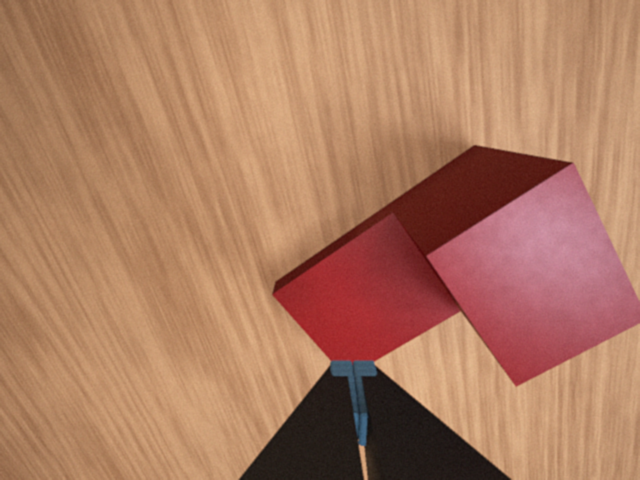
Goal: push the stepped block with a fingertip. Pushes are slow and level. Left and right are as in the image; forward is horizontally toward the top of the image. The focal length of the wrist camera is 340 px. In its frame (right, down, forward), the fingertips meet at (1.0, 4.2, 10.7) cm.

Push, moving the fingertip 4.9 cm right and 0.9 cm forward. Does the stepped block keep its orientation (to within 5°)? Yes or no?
No

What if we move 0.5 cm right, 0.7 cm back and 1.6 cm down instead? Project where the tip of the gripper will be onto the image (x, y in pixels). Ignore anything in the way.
(360, 357)

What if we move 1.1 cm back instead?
(350, 400)

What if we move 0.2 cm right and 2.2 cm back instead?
(354, 426)

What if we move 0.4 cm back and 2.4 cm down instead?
(345, 337)

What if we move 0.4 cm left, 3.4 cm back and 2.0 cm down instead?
(333, 406)

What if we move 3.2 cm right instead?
(452, 373)

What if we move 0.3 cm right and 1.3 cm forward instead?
(362, 339)
